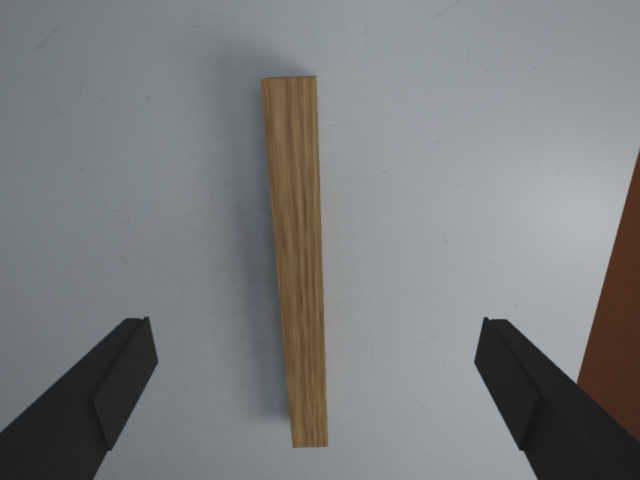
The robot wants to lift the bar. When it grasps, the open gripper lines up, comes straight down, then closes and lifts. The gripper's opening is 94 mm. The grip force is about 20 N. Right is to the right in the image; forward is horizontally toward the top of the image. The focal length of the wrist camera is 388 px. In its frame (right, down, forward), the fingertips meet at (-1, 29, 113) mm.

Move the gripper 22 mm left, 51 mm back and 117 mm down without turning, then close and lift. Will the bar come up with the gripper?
Yes

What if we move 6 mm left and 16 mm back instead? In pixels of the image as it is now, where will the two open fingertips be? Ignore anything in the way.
(145, 381) and (451, 381)

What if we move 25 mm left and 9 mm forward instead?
(59, 314) and (395, 314)

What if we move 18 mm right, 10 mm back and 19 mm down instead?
(233, 326) and (505, 327)

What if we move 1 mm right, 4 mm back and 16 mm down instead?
(178, 318) and (461, 318)
